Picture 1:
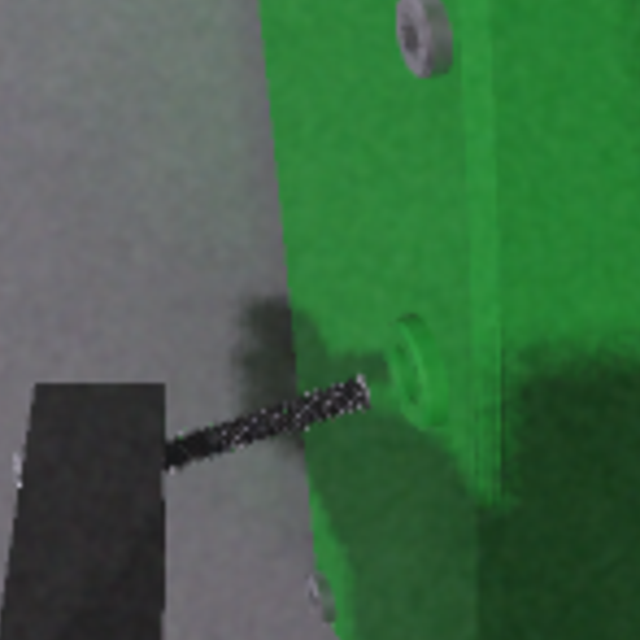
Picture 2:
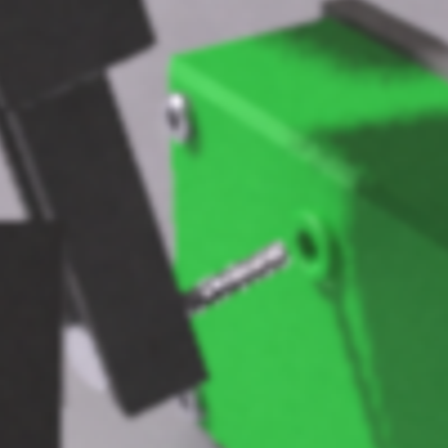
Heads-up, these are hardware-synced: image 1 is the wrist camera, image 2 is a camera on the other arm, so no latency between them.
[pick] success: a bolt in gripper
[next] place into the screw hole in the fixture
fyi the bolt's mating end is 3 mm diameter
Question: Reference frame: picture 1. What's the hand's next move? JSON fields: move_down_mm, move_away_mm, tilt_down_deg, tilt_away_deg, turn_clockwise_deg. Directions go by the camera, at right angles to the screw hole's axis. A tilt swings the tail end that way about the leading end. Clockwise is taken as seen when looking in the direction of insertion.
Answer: {"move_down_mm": -0.3, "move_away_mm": 0.4, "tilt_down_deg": -3, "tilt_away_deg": -11, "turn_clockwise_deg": 0}
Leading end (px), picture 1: (367, 390)
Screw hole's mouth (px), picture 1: (404, 376)
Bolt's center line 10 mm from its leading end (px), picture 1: (241, 431)
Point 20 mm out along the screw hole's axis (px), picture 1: (150, 442)
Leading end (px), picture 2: (281, 253)
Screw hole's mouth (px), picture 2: (306, 250)
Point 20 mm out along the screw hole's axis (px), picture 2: (146, 297)
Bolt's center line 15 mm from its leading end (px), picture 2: (175, 311)
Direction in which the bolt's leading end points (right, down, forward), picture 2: [0.79, -0.43, 0.44]
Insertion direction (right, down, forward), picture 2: [0.88, -0.27, 0.38]
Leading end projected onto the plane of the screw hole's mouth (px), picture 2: (306, 246)
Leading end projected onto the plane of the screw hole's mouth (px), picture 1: (406, 380)
